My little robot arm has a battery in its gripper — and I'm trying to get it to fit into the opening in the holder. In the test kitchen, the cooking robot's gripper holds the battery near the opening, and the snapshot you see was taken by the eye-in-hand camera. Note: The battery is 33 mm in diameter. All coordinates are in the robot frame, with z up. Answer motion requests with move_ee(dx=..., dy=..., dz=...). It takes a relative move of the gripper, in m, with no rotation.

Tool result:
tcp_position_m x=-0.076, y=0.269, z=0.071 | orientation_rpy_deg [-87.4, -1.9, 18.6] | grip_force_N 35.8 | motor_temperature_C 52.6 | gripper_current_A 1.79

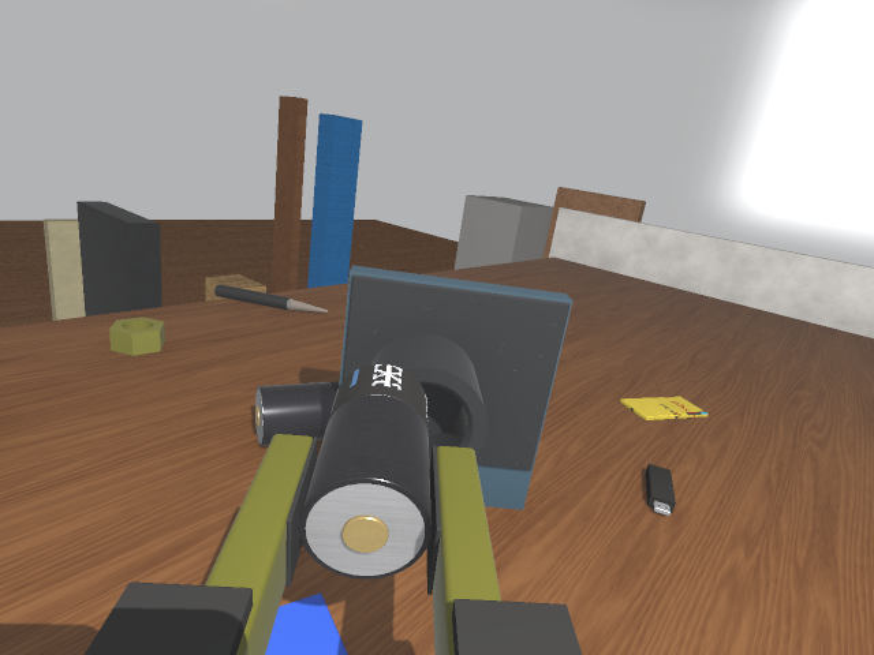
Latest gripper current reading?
1.79 A
